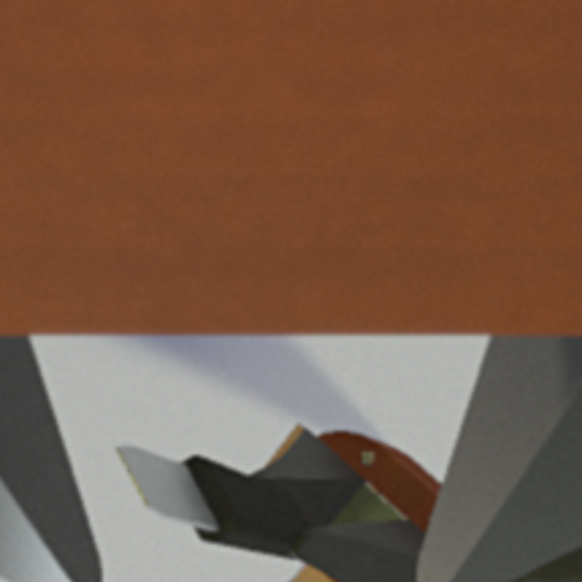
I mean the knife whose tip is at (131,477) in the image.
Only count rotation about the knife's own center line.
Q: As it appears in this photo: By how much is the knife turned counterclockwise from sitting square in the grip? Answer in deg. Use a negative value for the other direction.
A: -19
